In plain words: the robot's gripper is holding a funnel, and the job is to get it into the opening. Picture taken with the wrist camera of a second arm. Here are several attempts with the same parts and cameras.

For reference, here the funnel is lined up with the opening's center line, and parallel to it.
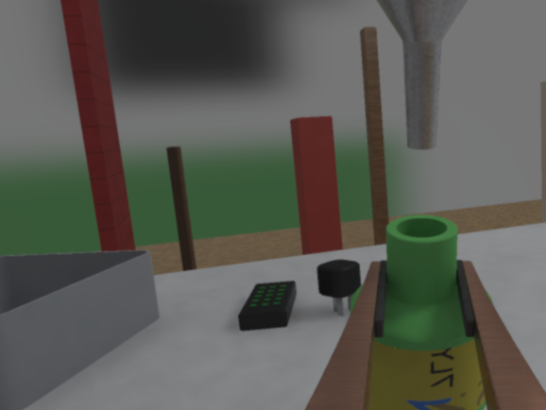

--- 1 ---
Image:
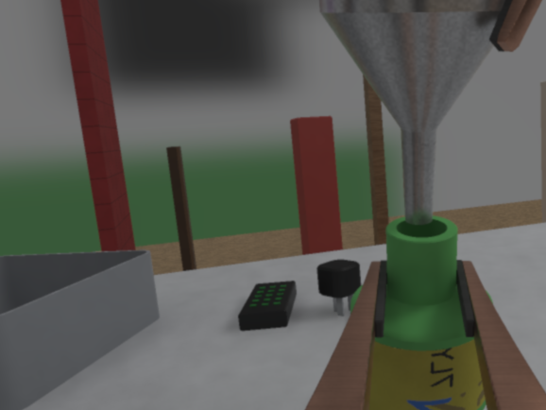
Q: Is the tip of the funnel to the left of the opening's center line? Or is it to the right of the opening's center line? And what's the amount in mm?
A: 1.0 mm left
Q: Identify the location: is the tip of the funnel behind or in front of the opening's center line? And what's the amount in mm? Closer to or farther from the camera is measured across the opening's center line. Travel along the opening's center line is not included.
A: 4.2 mm behind
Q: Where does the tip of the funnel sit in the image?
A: [418, 219]
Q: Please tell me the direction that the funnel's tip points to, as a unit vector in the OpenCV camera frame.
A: [0.01, 0.92, 0.38]
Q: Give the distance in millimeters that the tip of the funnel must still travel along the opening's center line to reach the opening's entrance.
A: 1.0 mm

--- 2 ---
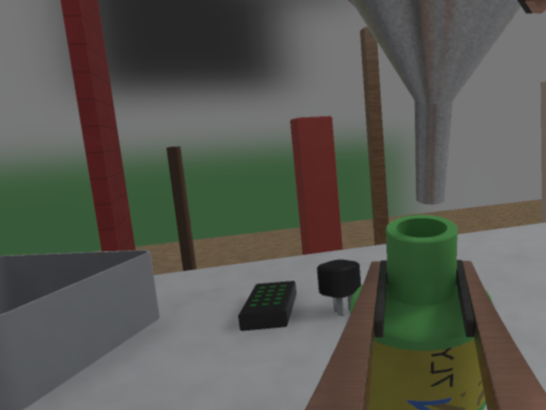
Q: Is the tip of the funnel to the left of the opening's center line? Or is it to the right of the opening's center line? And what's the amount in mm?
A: 2.7 mm right
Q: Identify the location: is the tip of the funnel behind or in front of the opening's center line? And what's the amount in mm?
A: 3.3 mm in front
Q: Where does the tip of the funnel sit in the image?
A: [430, 199]
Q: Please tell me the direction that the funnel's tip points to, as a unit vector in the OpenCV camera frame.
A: [-0.01, 0.92, 0.39]
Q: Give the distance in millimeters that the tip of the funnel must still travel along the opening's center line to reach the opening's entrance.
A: 10.7 mm

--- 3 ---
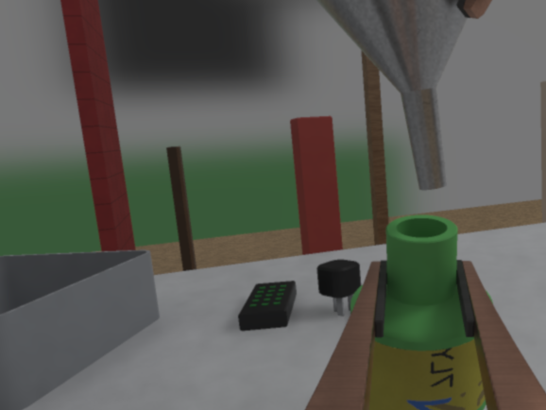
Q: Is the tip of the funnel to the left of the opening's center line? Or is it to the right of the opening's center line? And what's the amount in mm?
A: 3.6 mm right
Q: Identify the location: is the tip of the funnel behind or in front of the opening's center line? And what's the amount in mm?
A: 3.9 mm behind
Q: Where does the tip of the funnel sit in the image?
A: [433, 186]
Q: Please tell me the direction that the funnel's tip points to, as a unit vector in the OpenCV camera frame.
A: [0.16, 0.96, 0.24]
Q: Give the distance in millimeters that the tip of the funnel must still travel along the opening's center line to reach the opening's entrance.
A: 12.5 mm

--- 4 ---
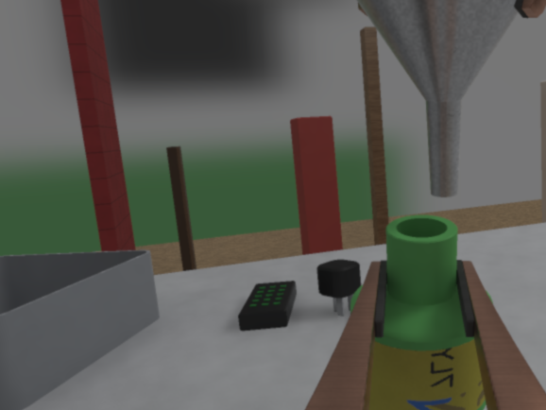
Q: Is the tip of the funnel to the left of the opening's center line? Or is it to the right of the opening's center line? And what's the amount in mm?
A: 7.2 mm right
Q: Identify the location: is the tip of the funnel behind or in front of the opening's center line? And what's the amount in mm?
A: 8.9 mm behind
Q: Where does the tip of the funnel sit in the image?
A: [444, 193]
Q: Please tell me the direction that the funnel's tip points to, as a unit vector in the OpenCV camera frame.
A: [0.04, 0.94, 0.35]
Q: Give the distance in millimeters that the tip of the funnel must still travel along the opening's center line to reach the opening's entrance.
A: 8.7 mm

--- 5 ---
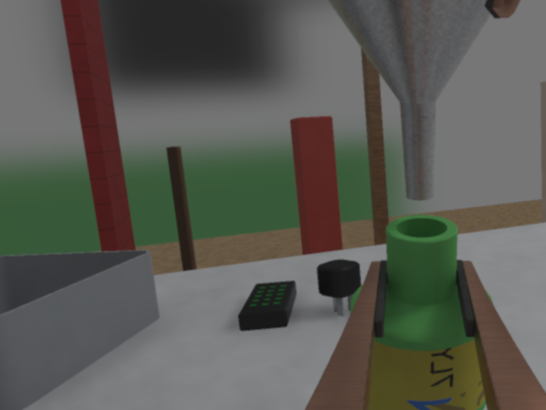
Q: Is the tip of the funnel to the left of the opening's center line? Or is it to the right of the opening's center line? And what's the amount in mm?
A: 0.6 mm left
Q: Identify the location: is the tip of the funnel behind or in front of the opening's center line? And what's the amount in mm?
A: 5.2 mm behind
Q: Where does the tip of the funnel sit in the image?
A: [420, 196]
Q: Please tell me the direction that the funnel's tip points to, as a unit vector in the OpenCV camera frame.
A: [0.03, 0.93, 0.36]
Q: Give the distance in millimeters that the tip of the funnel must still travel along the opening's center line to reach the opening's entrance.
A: 8.8 mm

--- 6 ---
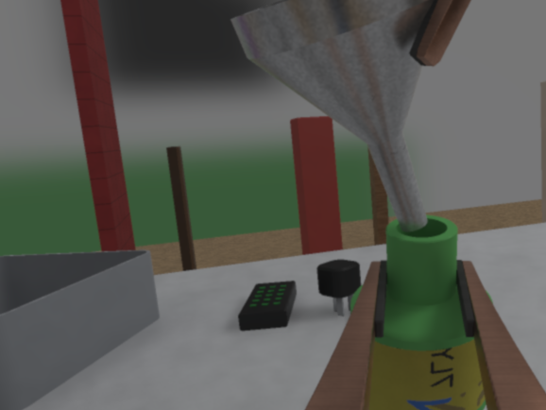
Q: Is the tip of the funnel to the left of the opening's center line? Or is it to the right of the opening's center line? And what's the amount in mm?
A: 2.5 mm left
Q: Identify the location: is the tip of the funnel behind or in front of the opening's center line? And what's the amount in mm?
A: 1.1 mm in front
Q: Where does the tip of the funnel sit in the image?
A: [414, 224]
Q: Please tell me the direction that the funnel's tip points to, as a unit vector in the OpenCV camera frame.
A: [0.30, 0.85, 0.43]
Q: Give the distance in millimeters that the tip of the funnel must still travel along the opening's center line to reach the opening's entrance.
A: 1.5 mm

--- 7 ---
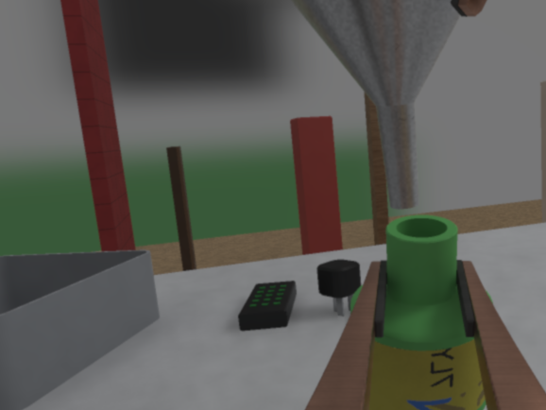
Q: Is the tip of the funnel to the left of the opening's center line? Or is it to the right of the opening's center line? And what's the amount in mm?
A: 5.4 mm left
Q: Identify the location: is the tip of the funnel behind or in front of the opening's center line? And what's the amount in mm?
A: 5.9 mm in front
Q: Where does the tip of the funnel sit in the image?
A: [404, 204]
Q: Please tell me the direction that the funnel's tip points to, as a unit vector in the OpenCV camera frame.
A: [0.09, 0.95, 0.30]
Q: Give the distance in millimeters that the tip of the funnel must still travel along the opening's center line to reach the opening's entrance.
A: 9.9 mm
